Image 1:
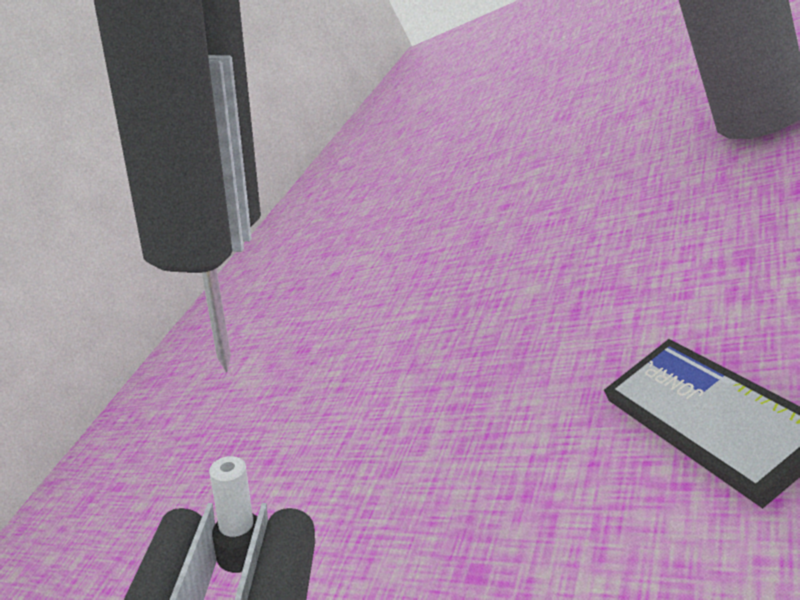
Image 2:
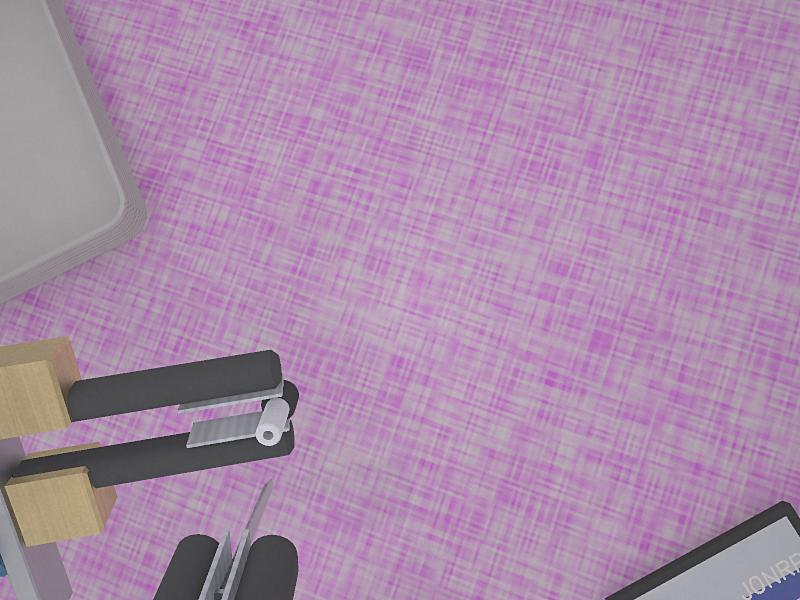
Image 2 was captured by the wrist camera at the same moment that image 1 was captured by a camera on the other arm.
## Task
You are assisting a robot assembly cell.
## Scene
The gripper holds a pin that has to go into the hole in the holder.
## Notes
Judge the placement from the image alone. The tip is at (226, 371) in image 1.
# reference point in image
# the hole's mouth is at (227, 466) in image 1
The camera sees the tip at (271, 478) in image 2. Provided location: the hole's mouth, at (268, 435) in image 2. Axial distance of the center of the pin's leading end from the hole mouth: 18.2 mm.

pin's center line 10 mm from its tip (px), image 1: (218, 324)
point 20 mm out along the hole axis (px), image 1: (213, 376)
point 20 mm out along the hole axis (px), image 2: (252, 481)
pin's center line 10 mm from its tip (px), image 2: (260, 505)
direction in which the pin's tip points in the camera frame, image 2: [0.07, -0.34, 0.94]
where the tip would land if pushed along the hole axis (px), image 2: (284, 437)
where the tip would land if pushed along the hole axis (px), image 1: (238, 452)

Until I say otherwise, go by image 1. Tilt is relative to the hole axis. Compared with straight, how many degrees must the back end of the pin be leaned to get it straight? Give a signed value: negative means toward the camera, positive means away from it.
+3°

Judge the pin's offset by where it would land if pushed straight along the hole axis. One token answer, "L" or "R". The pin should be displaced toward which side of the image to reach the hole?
L

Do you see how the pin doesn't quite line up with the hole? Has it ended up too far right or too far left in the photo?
It's ended up too far right.

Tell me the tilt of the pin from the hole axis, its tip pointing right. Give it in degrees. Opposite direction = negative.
1

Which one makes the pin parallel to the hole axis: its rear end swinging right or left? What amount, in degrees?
1 degree right

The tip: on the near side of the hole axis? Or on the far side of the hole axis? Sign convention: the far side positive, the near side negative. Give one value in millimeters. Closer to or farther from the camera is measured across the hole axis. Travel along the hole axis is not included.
3.4

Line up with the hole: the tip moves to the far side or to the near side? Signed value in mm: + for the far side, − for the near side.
-3.4
